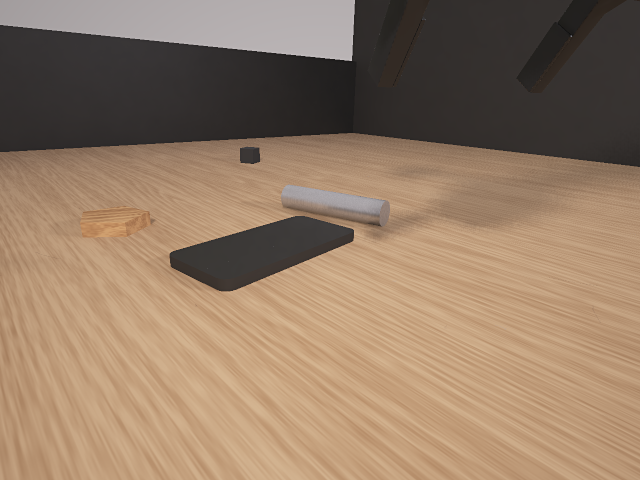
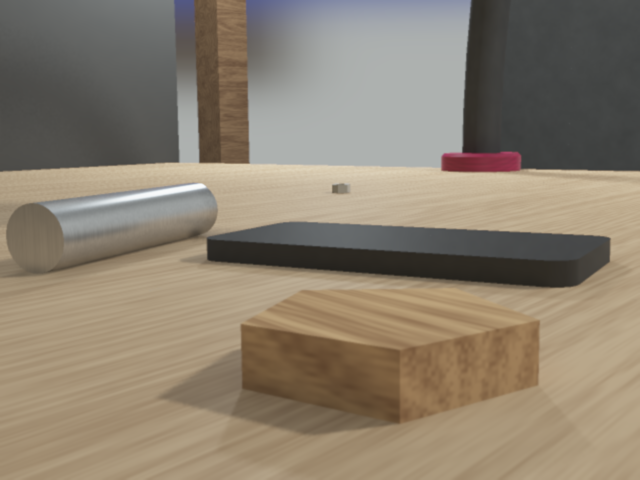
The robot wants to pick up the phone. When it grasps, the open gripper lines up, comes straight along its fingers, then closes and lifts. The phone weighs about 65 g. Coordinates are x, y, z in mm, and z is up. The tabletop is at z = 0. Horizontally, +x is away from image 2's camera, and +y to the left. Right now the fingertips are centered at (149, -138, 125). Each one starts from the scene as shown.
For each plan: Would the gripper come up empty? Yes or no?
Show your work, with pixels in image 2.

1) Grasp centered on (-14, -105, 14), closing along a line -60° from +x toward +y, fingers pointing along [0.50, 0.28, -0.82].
Open fingertips: (431, 245) and (614, 227)
Their height above the table: 14 mm
Way in: clear.
Between the pads: nothing. They close 2 mm short of it.
Answer: Yes

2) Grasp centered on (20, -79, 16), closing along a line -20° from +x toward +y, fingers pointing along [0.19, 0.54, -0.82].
Open fingertips: (410, 234) and (457, 210)
Their height above the table: 16 mm
Way in: clear.
Between the pads: nothing. They close 4 mm short of it.
Answer: Yes

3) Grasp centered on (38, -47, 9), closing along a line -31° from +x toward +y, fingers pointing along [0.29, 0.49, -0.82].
Open fingertips: (290, 246) and (391, 223)
Their height above the table: 9 mm
Way in: clear.
The fingers overlap it by 4 mm from their tips.
Width at the pads: 68 mm
Once gripped, the pads press on it head-on.
Weight: about 65 g
Center of mass: (403, 248)
The pads can hold that.
Answer: No

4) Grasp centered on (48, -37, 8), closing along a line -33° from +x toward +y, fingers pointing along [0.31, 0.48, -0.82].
Open fingertips: (260, 246) and (369, 224)
Their height above the table: 8 mm
Way in: clear.
The fingers overlap it by 5 mm from their tips.
Width at the pads: 68 mm
Once gripped, the pads press on it about 5° from head-on.
Weight: about 65 g
Center of mass: (403, 248)
The pads can hold that.
Answer: No

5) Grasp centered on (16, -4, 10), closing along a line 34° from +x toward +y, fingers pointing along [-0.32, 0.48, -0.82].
Open fingertips: (182, 231) and (287, 253)
Their height above the table: 10 mm
Way in: clear.
The fingers overlap it by 3 mm from their tips.
They only catch its edge, so the first finger pushes it aside.
Answer: Yes

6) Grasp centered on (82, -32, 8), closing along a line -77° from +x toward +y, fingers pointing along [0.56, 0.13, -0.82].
Open fingertips: (219, 228) and (397, 221)
Their height above the table: 8 mm
Way in: clear.
The fingers overlap it by 5 mm from their tips.
They meet a corner or a slope.
That's too steep for friction to hold.
Answer: Yes

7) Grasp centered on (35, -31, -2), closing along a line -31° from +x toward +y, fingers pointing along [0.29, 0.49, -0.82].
Open fingertips: (246, 280) and (356, 250)
Their height above the table: -2 mm
Way in: a finger hits the phone at (393, 226).
Answer: Yes
